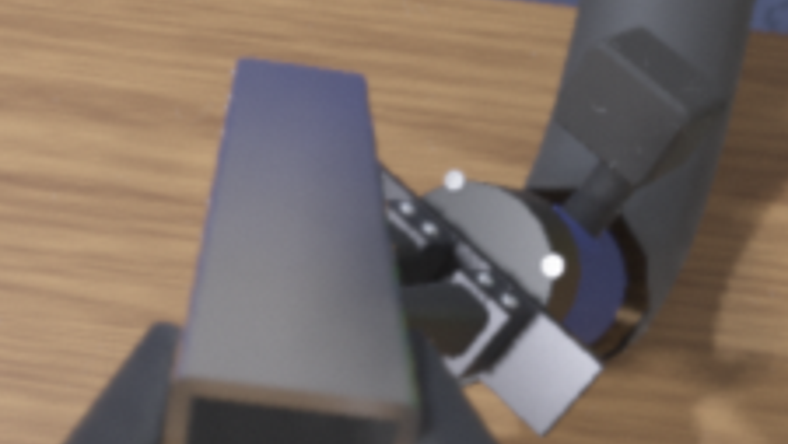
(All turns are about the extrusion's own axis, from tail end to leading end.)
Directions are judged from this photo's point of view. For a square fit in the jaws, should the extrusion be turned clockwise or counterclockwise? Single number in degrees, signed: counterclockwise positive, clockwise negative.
6

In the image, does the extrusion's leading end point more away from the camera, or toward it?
Away
